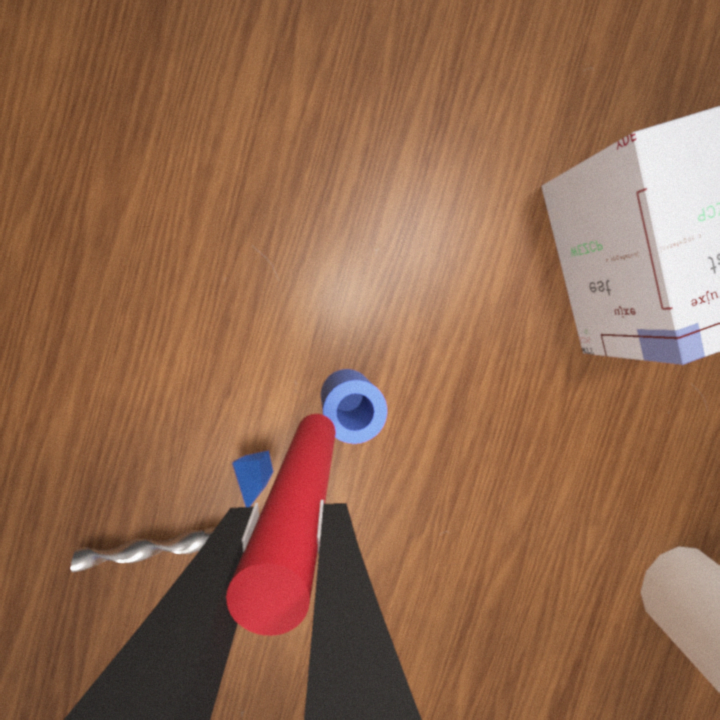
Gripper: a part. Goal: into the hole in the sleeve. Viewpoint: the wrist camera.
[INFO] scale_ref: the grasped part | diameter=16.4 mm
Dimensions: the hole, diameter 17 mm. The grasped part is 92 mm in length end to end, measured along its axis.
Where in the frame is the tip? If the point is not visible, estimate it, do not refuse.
[316, 432]

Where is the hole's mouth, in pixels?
[355, 412]

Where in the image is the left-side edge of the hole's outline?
[336, 412]

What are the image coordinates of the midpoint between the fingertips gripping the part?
[291, 524]

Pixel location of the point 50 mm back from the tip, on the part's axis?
[299, 492]

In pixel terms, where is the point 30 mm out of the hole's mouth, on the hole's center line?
[364, 430]

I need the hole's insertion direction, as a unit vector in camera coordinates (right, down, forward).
[-0.13, -0.09, 0.99]

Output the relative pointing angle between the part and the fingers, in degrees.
4 degrees

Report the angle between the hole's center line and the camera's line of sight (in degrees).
14 degrees

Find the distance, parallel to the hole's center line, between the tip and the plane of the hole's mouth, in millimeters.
Unclear when looking along the axis: probably 0 to 11 mm. A look from the side would help.

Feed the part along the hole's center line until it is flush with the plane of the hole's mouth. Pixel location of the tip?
[316, 428]

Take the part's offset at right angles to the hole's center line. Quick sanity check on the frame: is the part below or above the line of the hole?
Below

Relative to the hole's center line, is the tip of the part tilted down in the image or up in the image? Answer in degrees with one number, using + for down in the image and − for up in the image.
-5

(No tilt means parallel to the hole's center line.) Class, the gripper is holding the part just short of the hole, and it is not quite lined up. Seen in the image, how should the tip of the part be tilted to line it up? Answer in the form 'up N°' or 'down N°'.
down 5°

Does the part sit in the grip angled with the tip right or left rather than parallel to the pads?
Right
